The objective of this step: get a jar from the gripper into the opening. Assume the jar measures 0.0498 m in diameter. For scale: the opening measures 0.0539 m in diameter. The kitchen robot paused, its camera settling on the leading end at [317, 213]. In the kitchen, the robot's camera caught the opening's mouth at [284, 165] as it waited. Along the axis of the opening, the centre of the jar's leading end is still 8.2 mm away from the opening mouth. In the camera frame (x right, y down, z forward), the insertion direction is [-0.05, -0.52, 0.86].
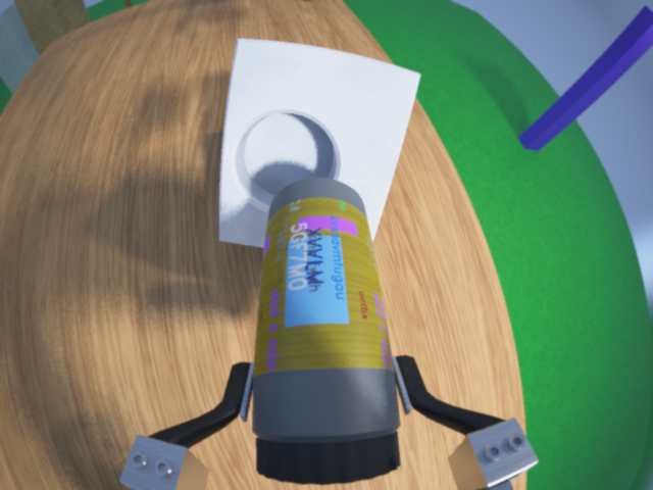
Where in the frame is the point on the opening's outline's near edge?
[290, 113]

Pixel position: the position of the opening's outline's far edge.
[279, 212]

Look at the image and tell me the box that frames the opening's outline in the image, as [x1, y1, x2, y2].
[234, 113, 336, 212]

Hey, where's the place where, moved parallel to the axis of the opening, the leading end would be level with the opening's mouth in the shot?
[317, 207]

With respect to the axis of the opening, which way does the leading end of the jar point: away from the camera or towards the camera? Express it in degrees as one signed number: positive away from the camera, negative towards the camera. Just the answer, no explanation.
-20

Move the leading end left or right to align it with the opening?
left

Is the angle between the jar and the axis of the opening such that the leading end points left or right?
left

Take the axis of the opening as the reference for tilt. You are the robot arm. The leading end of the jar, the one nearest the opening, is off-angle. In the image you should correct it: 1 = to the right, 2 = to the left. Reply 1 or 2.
1

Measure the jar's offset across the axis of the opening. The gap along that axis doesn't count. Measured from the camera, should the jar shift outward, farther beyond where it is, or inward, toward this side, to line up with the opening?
Inward

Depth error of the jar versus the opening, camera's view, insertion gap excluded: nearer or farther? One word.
farther
